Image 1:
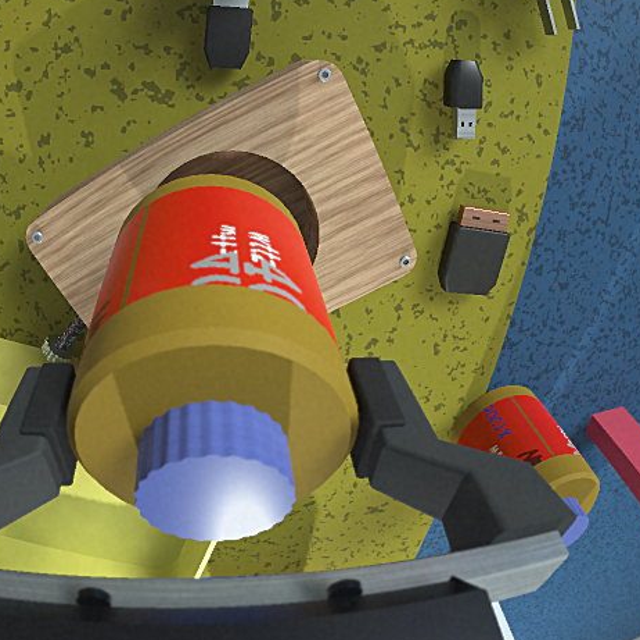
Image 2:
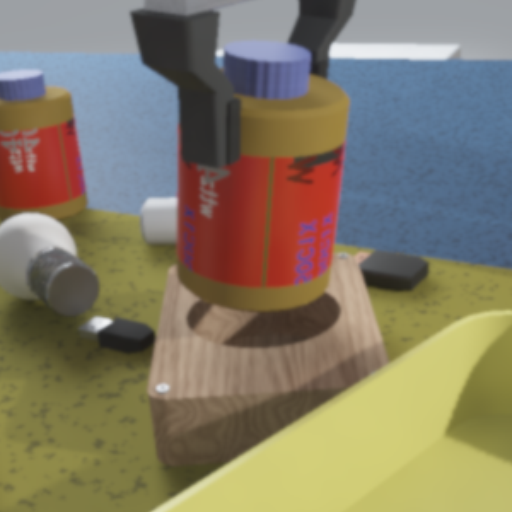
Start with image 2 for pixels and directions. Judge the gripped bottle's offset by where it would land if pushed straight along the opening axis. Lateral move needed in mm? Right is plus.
3 mm
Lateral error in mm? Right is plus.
-3 mm
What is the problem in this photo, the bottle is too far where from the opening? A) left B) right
A
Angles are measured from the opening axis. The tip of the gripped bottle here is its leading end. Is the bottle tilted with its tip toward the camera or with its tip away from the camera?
It's tilted 3.8° with its tip away from the camera.
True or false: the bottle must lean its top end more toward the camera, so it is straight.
False
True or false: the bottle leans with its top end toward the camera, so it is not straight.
True
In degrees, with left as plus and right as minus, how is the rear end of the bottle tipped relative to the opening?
-6.7°
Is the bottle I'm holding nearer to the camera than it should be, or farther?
It's nearer than it should be.
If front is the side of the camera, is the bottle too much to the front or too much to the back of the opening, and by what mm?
Too much to the front, 6 mm.
